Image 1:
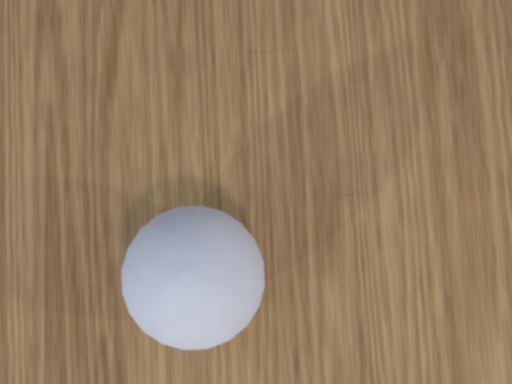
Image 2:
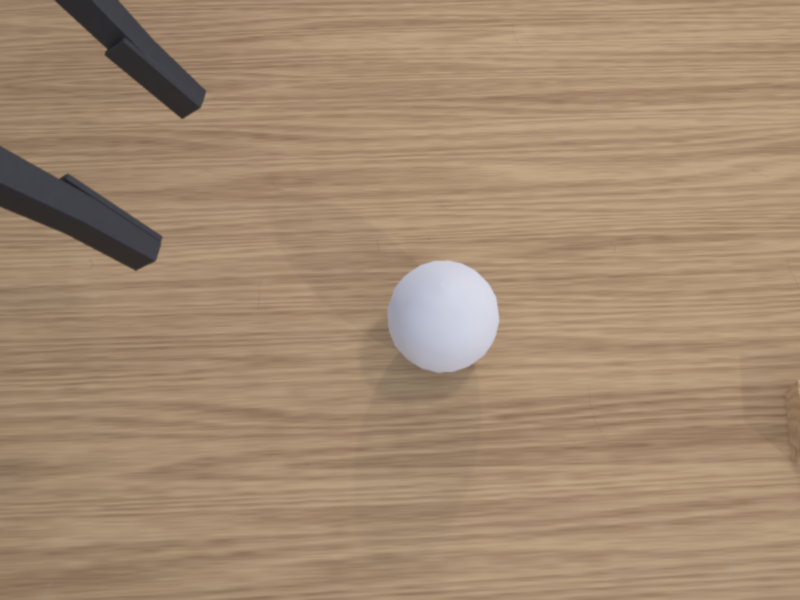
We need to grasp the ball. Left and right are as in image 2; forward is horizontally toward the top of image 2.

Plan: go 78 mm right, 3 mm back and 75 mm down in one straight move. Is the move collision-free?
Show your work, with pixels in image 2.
Path of the gripper's tip: (173, 173) to (385, 291)
Height above the table: 117 mm to 42 mm
Nothing is in the way.
Answer: Yes
